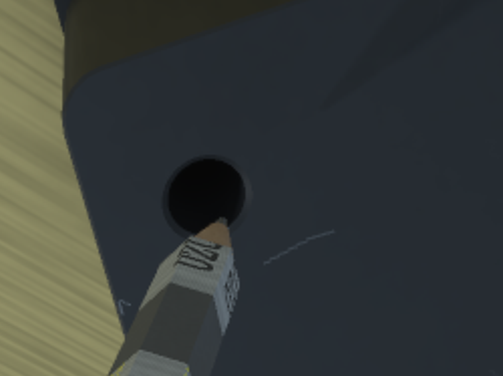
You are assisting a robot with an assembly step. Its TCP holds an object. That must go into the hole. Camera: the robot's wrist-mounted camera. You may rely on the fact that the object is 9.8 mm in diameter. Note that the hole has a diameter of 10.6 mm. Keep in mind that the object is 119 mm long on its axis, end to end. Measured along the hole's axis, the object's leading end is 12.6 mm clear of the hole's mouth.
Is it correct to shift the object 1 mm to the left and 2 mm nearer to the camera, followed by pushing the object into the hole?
No. That move goes the wrong way. Tilt the object's tail end 11.4° to the right and 5.7° further from the camera, pivoting on its leading end. Shift the object 1 mm to the left and 2 mm further from the camera. Then guide it straight in.

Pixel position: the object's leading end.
x=222, y=221

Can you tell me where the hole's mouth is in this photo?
x=206, y=199

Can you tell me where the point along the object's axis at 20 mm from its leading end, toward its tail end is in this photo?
x=199, y=277

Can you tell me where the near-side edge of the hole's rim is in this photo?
x=199, y=162

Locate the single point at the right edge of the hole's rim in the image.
x=245, y=189

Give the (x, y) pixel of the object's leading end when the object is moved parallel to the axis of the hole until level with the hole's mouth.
x=215, y=186

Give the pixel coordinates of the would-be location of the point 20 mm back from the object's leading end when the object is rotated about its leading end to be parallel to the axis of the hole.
x=236, y=286

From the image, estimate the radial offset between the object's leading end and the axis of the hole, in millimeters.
2
